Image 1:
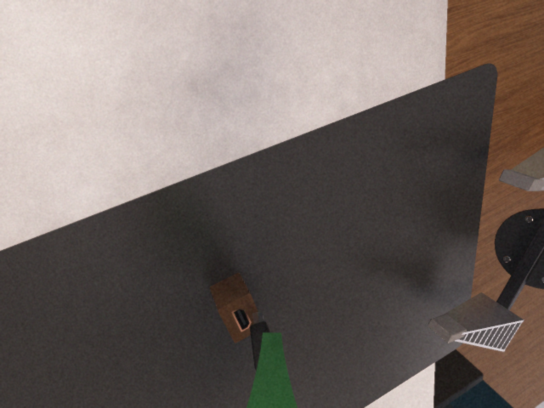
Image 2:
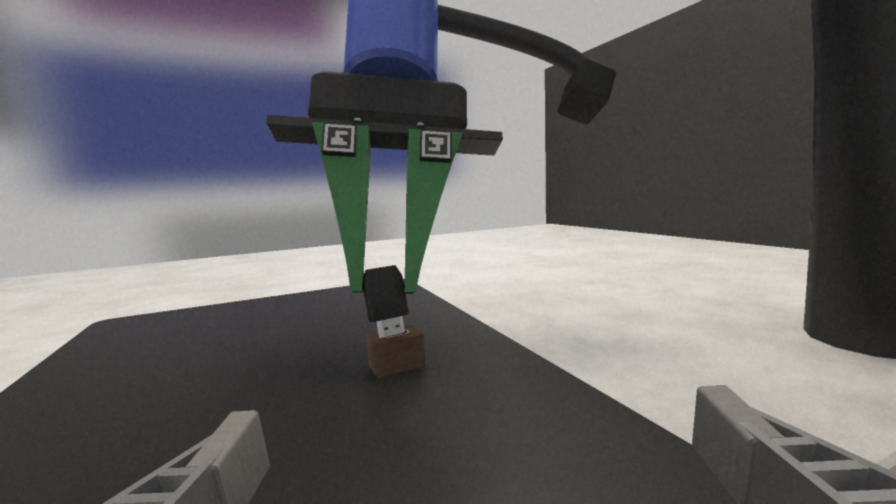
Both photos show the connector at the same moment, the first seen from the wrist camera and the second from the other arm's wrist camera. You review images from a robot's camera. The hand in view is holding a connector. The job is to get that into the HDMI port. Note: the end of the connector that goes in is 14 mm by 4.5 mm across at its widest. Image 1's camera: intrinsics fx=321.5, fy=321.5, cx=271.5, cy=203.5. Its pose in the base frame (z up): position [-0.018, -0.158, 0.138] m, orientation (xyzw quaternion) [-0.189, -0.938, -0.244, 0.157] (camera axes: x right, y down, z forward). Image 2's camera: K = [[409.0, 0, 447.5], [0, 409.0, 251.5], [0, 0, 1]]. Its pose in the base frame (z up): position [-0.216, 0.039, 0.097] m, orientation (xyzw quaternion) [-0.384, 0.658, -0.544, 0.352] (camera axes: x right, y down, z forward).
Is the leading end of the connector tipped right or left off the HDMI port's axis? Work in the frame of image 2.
Right
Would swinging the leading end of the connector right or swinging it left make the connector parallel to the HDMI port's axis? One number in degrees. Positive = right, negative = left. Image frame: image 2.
-5.6
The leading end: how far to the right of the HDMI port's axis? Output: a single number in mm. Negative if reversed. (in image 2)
-1.5
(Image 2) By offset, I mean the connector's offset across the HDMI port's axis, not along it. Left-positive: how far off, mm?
1.5 mm
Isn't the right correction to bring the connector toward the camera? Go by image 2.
No
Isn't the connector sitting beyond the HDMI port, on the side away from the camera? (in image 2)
No
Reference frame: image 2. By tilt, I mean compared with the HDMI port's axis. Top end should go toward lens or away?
toward
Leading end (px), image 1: (260, 320)
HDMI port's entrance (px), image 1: (242, 319)
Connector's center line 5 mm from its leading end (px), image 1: (261, 328)
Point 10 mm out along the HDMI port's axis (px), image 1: (248, 333)
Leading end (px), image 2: (392, 335)
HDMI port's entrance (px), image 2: (394, 334)
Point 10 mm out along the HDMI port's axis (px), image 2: (393, 316)
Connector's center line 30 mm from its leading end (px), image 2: (382, 278)
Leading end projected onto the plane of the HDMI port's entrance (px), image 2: (392, 340)
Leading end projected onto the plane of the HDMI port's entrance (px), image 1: (258, 316)
